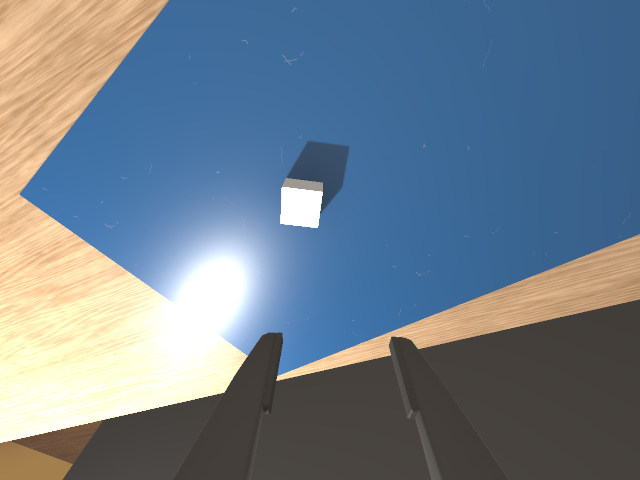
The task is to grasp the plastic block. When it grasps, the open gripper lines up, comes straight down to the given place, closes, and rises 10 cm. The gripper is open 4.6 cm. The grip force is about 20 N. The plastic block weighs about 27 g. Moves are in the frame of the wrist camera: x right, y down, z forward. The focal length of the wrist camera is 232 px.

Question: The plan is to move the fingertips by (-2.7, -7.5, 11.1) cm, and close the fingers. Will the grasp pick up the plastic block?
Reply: Yes
